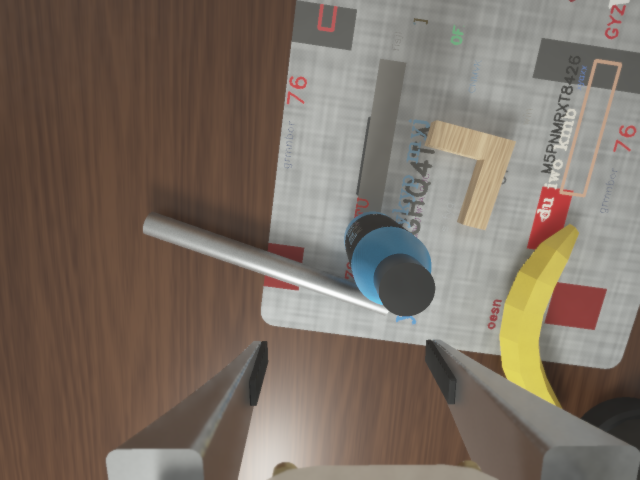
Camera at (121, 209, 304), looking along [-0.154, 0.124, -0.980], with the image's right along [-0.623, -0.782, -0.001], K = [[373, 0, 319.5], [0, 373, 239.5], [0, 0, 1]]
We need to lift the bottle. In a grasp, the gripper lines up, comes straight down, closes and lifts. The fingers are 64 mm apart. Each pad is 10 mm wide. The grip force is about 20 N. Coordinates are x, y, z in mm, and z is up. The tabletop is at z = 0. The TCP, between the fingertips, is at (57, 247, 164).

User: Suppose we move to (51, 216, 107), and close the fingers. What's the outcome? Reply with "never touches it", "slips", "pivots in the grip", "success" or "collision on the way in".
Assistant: success

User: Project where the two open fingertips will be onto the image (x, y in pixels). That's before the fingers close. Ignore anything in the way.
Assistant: (331, 275) and (448, 274)

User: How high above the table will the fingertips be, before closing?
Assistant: 107 mm

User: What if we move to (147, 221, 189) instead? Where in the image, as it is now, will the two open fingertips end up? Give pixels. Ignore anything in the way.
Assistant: (126, 123) and (343, 121)

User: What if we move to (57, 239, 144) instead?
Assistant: (287, 319) and (427, 318)

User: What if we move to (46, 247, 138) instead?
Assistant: (289, 341) and (423, 340)

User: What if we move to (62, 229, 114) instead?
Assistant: (299, 278) and (420, 277)
